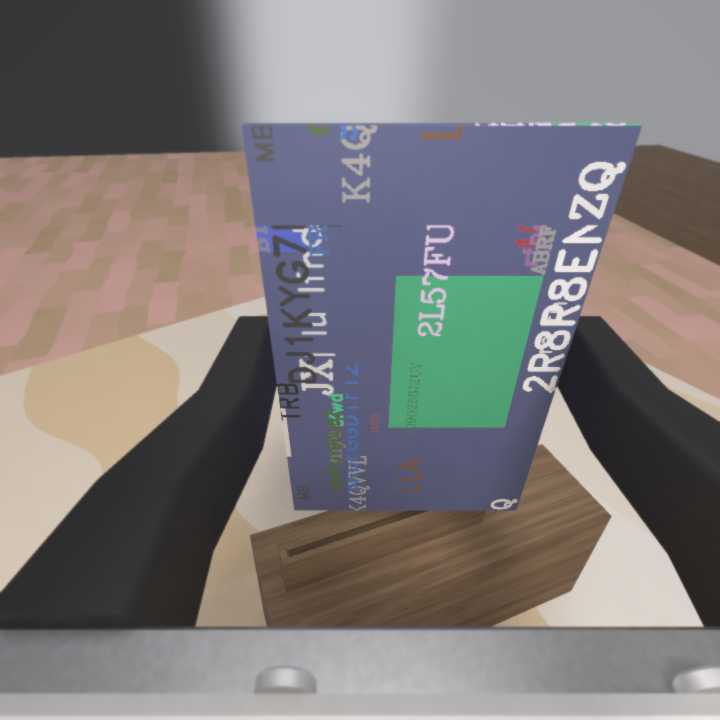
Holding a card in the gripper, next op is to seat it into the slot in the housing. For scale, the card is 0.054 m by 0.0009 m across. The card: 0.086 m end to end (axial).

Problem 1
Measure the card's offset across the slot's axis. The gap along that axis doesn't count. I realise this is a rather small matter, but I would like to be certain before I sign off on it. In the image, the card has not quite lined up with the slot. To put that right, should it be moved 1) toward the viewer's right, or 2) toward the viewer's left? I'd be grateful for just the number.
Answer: 2
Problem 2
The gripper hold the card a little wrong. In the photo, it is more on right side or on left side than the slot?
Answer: Right side
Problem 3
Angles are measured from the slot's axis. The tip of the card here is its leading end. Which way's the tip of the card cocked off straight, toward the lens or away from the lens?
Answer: Away
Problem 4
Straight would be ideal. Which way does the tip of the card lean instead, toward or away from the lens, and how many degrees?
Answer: Away from the lens, 2°
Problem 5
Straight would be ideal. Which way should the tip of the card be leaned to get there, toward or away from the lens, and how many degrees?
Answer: Toward the lens, 2°
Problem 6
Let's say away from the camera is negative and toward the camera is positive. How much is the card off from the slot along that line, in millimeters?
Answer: +4 mm
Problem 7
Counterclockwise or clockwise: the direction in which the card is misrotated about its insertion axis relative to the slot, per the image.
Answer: clockwise
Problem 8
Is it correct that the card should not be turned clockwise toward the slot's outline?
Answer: Yes
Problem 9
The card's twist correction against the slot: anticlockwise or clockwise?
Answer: The twist correction is anticlockwise.
